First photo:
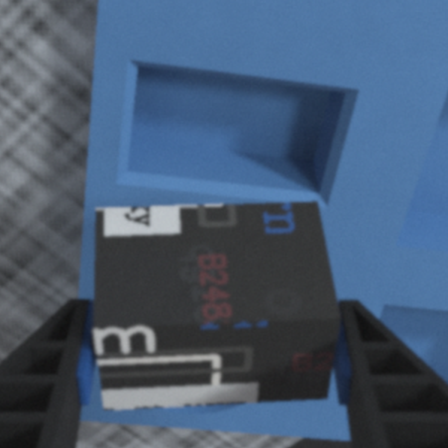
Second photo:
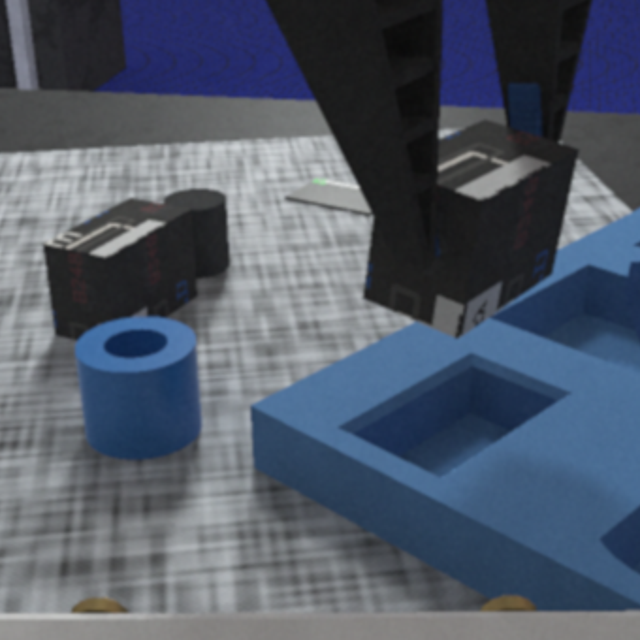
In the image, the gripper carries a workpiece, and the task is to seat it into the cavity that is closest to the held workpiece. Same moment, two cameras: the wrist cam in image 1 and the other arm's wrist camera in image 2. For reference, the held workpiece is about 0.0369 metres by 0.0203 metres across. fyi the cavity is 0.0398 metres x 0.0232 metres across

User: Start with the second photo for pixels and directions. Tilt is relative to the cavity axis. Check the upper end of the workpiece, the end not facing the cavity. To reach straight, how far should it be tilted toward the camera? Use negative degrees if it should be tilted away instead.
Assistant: -2°
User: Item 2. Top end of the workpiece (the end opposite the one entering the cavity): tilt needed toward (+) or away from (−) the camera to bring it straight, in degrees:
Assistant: -2°
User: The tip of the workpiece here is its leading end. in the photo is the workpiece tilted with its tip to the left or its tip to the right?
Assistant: left
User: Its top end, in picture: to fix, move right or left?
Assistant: left
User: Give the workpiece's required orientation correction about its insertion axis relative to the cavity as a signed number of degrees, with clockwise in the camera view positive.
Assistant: 8°
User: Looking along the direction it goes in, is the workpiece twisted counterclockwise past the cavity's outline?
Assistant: Yes.
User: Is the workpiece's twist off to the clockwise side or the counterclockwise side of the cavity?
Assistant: counterclockwise
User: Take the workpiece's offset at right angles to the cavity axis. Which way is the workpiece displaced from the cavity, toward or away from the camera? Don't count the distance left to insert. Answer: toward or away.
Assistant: toward
